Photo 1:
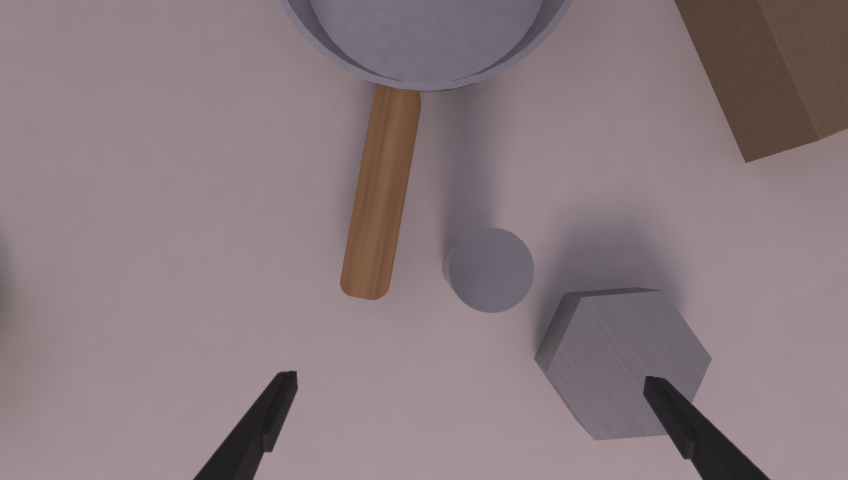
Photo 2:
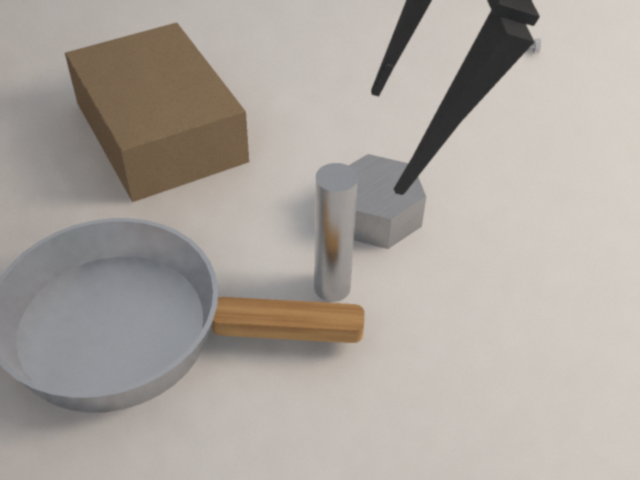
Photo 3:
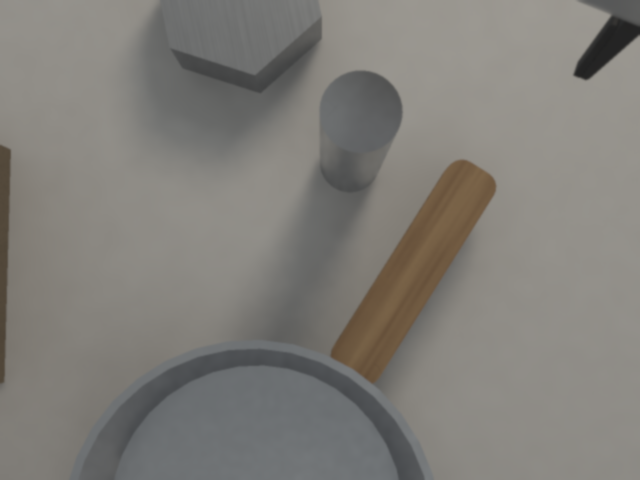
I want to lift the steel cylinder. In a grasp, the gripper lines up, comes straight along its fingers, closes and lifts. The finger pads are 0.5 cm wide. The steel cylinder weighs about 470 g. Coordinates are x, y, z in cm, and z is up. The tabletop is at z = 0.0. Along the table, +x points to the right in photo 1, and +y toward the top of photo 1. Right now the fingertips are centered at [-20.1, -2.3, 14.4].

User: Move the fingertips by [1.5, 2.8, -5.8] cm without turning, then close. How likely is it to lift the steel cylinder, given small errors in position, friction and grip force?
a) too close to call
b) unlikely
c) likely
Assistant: c

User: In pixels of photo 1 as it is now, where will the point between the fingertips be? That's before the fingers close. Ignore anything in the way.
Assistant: [501, 267]

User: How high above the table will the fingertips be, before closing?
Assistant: 8.6 cm
